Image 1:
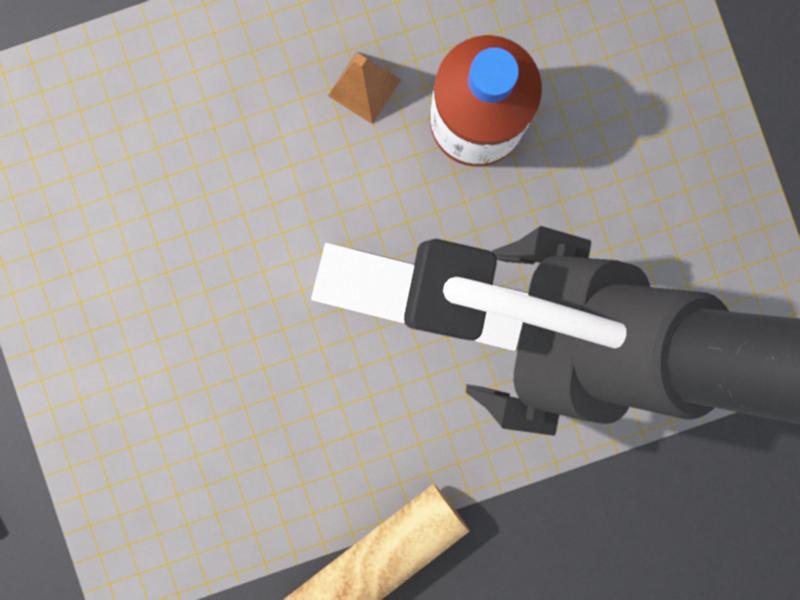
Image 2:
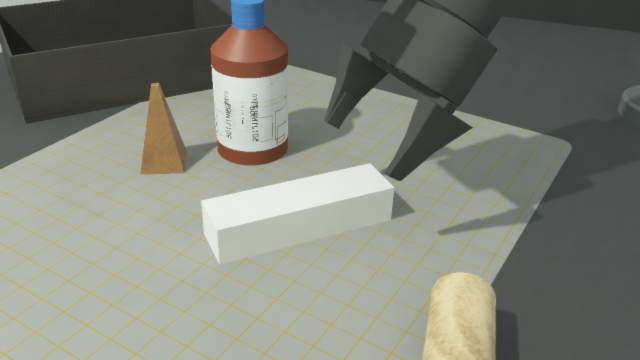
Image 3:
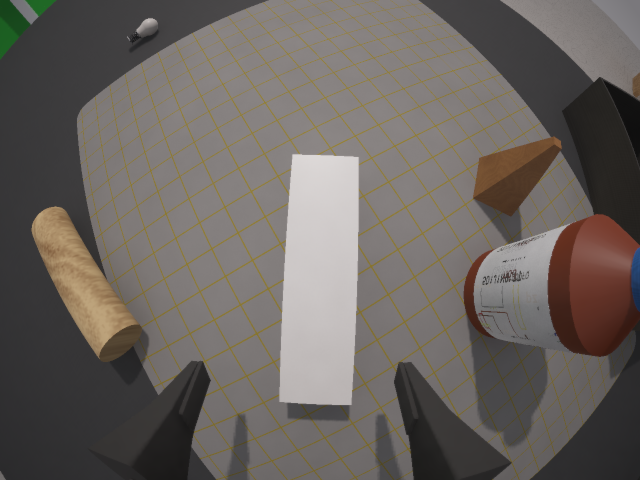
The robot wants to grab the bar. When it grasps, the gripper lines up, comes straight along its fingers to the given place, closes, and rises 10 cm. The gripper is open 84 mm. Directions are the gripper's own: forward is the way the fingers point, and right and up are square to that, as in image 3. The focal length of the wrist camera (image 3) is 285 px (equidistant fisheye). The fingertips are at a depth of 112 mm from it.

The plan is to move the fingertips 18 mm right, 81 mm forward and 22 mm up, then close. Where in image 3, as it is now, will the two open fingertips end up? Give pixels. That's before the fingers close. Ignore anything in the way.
[266, 249] and [398, 246]

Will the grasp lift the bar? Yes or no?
Yes
